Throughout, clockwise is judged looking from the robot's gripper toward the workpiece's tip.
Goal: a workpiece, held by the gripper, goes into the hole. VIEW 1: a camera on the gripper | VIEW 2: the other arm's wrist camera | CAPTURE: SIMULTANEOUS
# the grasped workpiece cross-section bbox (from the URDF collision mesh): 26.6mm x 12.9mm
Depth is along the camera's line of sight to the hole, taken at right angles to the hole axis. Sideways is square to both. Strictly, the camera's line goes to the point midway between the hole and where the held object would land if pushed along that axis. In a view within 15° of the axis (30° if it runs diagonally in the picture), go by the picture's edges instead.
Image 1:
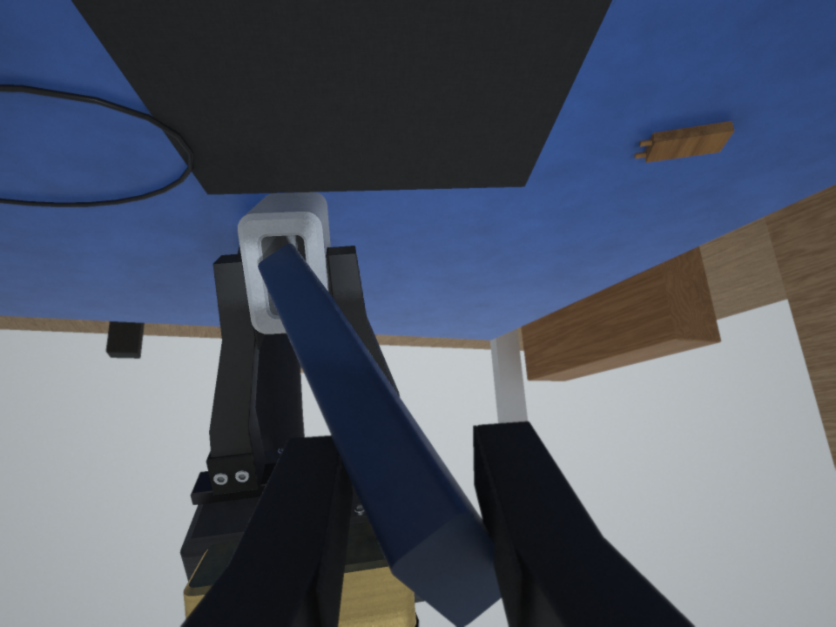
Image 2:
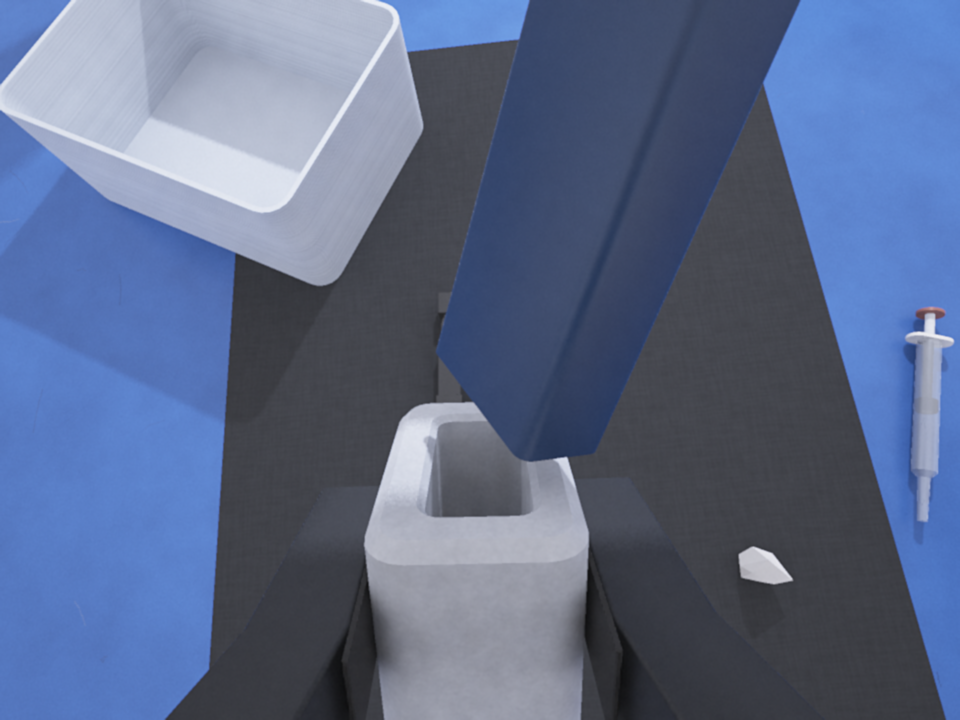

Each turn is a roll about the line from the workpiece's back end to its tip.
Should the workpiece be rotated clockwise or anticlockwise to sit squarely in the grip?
Clockwise
